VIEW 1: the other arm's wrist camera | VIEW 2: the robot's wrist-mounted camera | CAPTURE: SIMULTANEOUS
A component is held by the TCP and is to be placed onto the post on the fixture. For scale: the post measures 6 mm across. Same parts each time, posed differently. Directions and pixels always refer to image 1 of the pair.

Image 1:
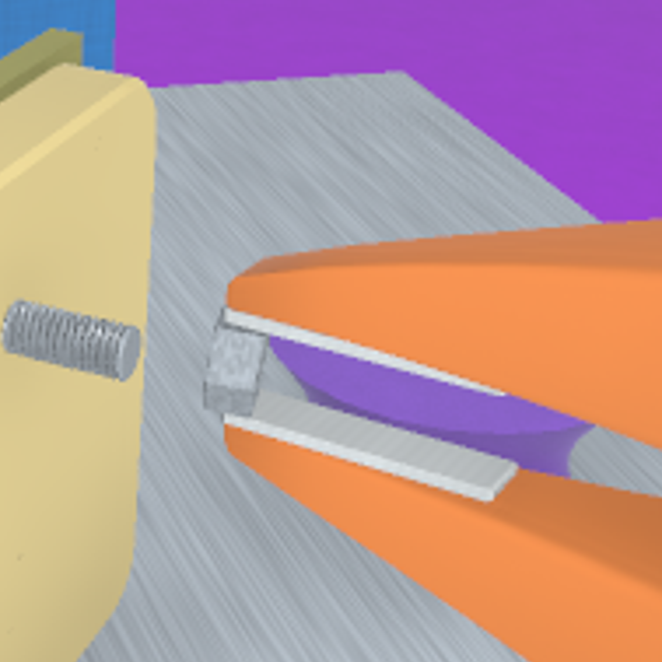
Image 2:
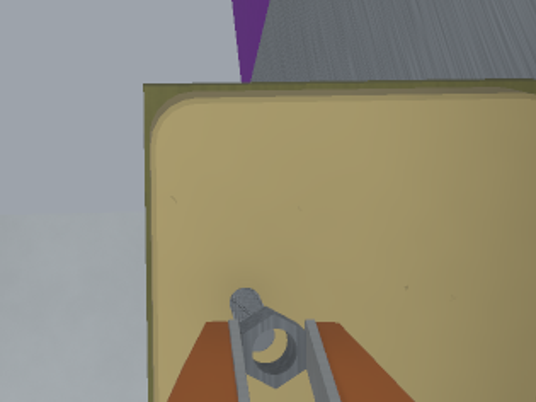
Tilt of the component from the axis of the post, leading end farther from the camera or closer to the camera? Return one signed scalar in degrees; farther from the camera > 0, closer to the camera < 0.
-11

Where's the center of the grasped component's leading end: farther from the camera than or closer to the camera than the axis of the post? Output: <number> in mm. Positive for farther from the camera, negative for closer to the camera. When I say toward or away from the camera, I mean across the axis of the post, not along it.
2.8

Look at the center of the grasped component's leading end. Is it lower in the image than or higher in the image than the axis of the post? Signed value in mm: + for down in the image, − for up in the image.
-1.8

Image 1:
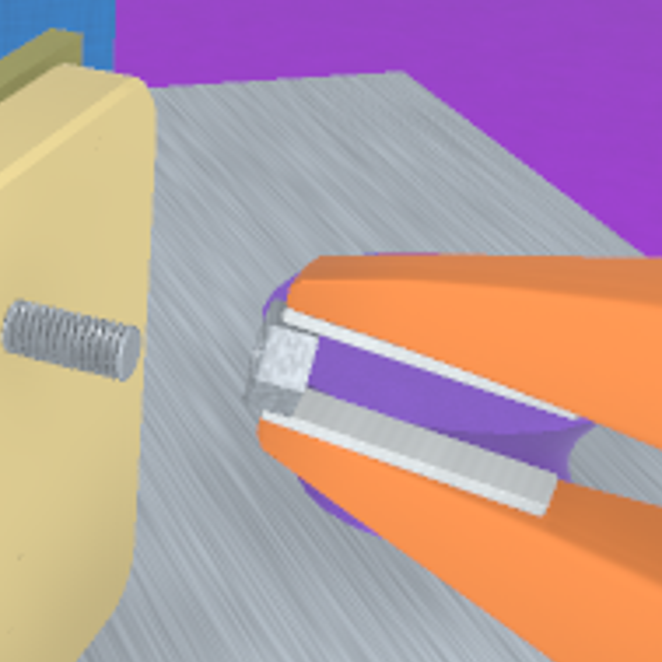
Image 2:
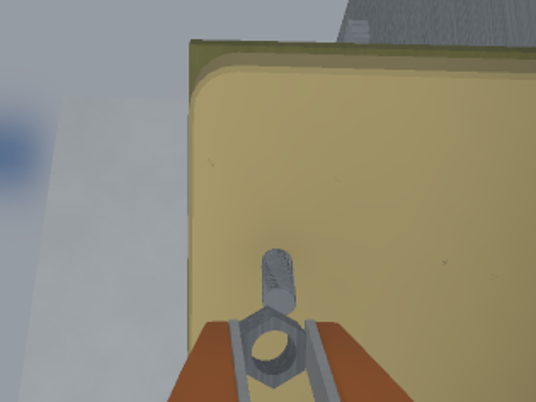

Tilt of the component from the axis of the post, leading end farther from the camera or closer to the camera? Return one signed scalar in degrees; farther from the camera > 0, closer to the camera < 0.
-20

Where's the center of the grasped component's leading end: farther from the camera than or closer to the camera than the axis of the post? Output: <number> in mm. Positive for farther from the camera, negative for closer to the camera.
0.8

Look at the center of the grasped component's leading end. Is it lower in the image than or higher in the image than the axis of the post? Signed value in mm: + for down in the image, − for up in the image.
-3.3

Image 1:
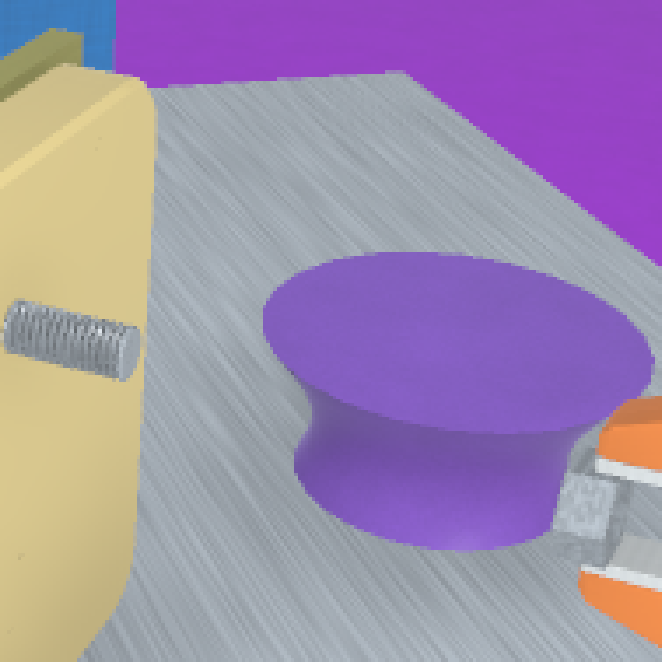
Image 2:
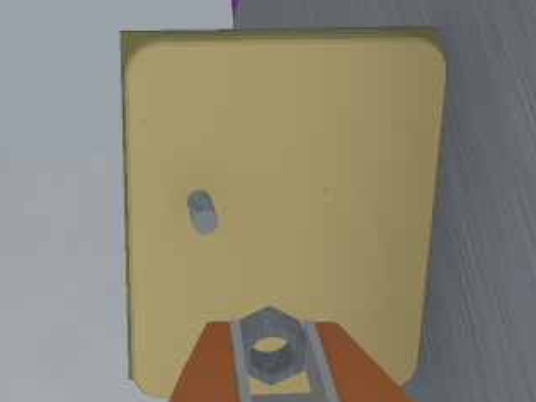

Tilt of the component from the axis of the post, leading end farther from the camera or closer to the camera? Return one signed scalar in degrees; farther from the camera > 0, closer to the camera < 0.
7

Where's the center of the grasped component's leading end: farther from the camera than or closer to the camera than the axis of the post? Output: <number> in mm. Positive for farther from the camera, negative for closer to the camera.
2.8

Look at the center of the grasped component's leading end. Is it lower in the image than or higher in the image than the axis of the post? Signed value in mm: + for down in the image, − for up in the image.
3.7

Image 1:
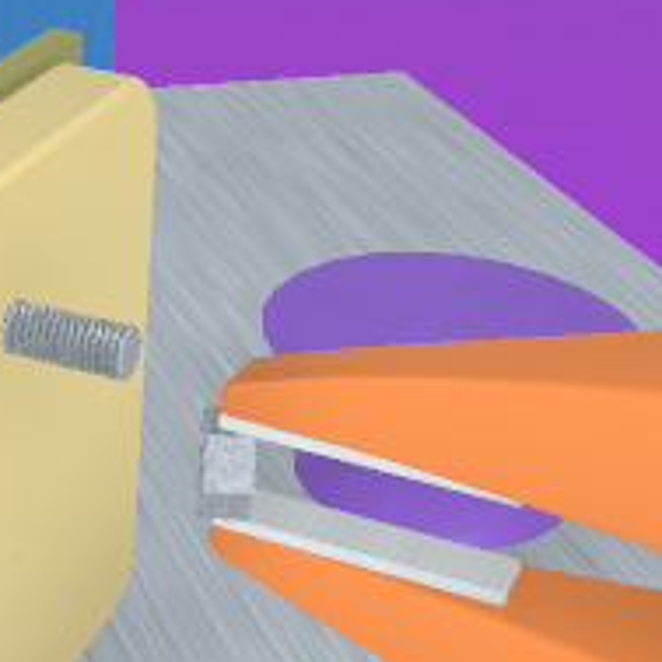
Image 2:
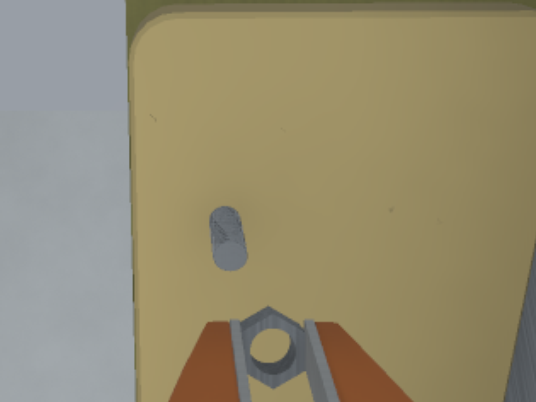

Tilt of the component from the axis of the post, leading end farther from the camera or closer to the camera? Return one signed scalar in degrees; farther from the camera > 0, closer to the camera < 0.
-18

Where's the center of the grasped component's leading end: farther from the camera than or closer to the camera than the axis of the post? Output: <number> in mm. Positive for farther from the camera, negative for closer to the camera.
-4.4

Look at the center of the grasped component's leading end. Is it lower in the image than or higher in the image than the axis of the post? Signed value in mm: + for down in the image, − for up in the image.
8.7

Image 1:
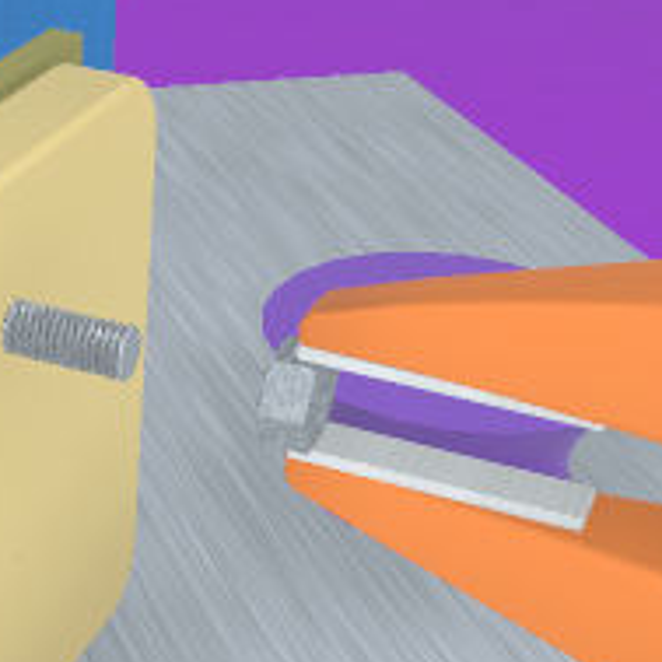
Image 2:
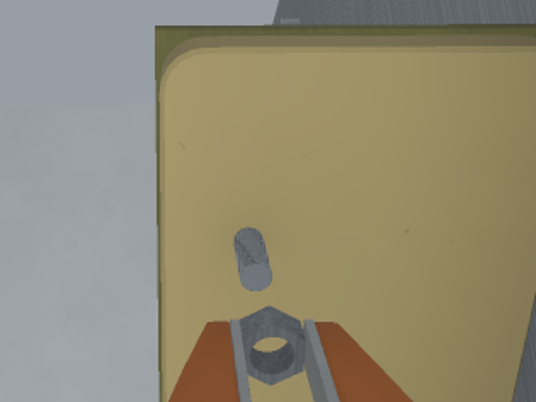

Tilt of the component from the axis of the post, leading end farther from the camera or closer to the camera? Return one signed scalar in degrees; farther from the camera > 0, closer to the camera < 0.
0

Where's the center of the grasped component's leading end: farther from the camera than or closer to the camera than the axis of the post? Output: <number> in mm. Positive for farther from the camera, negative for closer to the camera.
0.0

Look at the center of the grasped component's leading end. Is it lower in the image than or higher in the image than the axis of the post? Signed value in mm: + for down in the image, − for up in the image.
0.0

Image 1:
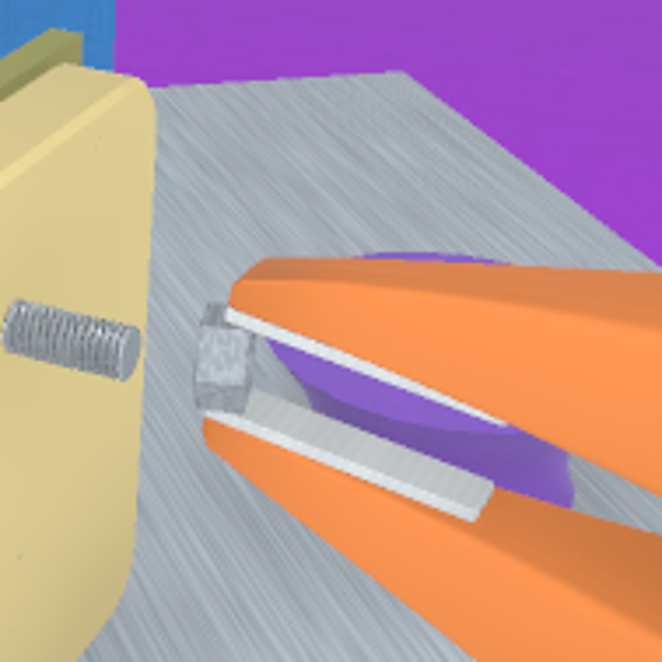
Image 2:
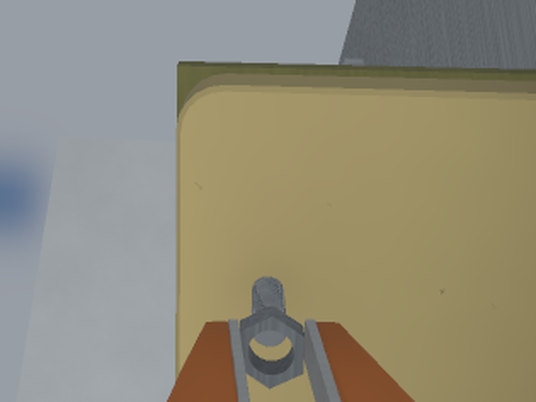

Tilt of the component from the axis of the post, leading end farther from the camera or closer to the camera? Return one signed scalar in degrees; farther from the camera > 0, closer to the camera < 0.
-11

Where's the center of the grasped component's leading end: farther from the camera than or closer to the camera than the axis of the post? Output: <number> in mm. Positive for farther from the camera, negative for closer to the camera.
2.7

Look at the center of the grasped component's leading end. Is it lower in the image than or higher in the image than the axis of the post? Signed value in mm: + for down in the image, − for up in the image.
-1.6
